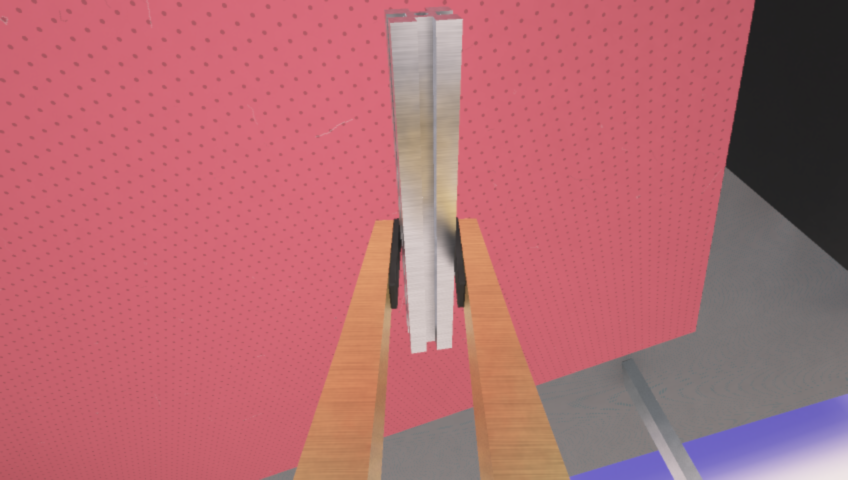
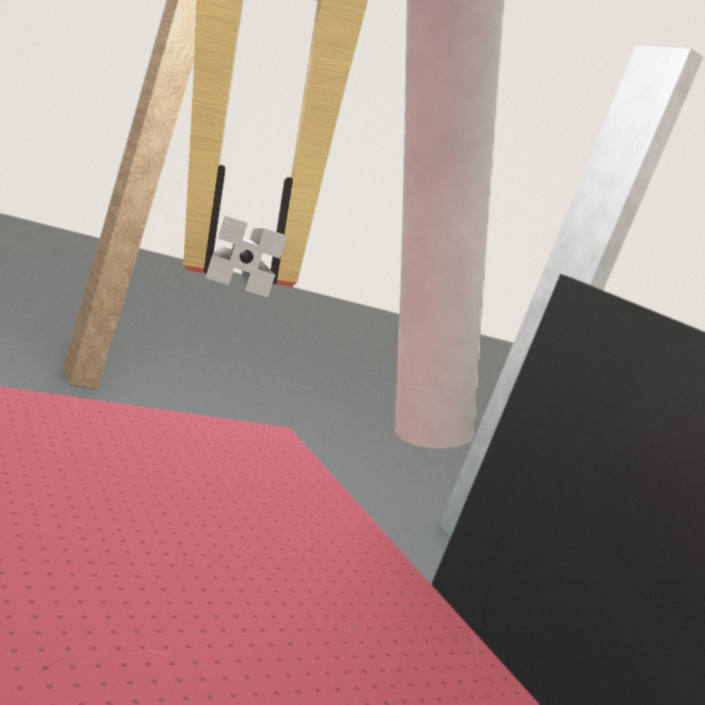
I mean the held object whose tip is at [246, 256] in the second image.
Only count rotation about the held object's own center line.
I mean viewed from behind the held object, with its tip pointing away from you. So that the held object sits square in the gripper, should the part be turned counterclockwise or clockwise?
clockwise

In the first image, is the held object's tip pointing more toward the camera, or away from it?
away

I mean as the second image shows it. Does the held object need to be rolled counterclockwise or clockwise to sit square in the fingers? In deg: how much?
9 degrees counterclockwise

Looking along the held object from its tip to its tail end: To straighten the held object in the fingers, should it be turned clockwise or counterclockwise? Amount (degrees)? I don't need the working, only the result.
9 degrees counterclockwise
